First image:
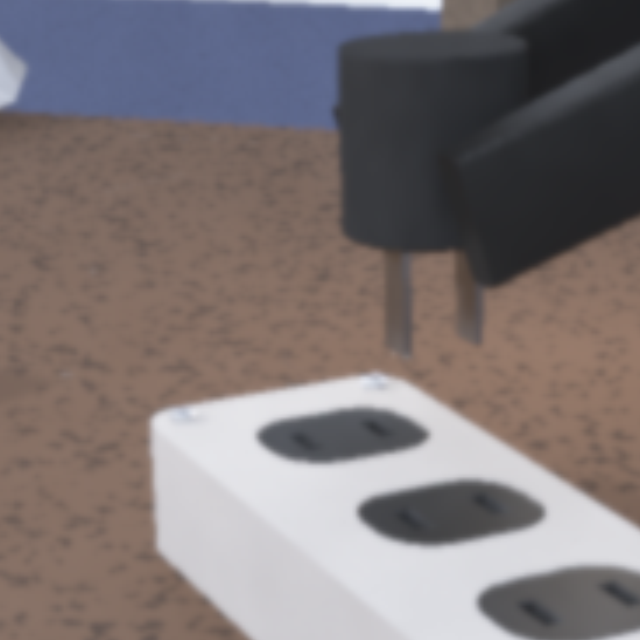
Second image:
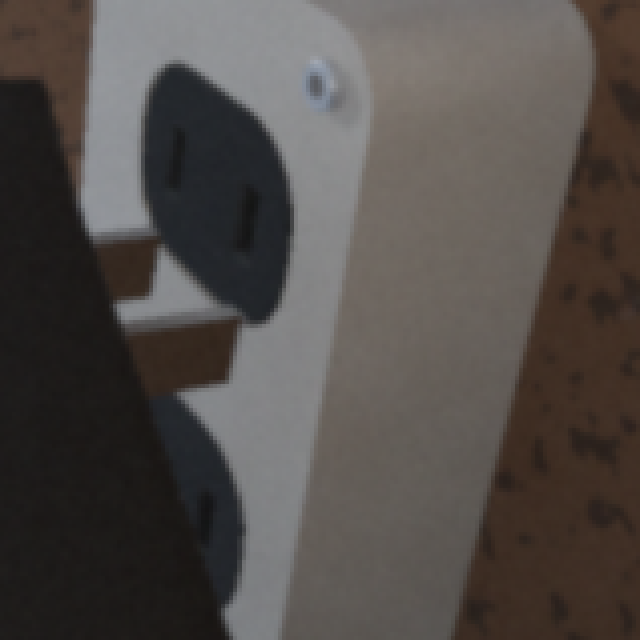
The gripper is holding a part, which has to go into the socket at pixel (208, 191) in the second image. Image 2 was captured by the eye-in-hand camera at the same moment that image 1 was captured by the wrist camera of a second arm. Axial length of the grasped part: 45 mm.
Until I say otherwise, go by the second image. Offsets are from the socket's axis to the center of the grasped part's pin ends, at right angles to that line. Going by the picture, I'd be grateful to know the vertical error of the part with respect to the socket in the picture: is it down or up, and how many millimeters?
Down, 9 mm

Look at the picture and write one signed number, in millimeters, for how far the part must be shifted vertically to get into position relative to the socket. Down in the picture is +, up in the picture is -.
-9 mm

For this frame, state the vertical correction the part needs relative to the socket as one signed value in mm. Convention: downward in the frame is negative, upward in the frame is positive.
+9 mm

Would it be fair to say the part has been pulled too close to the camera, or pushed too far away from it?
pulled

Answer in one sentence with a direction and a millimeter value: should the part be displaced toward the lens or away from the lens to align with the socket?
It should be displaced 14 mm away from the lens.

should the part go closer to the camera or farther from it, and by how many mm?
farther from the camera, 14 mm
